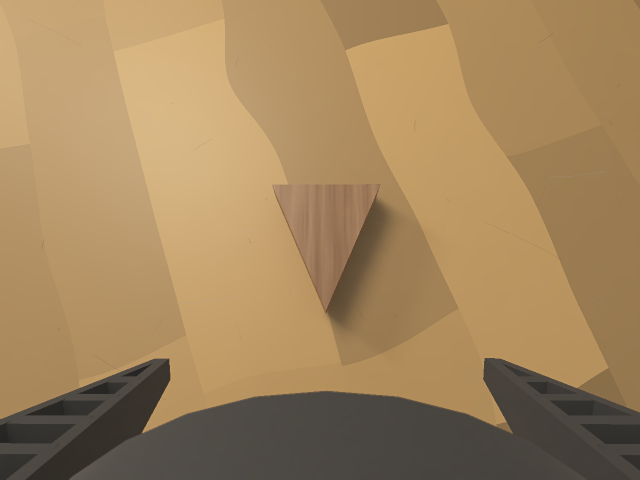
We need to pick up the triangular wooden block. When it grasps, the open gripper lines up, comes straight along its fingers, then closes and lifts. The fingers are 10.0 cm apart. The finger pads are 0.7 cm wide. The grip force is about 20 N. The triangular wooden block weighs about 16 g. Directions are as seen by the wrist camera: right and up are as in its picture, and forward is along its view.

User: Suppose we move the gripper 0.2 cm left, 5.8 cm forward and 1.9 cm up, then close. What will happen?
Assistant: It's held firmly, and lifts cleanly.

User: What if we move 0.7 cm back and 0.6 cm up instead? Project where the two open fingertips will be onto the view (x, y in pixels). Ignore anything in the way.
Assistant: (161, 355) and (492, 354)

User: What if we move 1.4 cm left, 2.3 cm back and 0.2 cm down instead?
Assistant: (89, 400) and (462, 400)

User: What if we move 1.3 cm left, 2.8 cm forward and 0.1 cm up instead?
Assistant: (160, 344) and (422, 344)

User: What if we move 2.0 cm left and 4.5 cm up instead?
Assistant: (107, 228) and (420, 226)

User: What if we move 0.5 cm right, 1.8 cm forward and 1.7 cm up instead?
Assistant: (199, 308) and (478, 307)

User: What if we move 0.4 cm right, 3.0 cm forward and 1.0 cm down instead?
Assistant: (205, 371) and (465, 371)

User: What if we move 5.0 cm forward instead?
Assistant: (208, 335) and (441, 335)
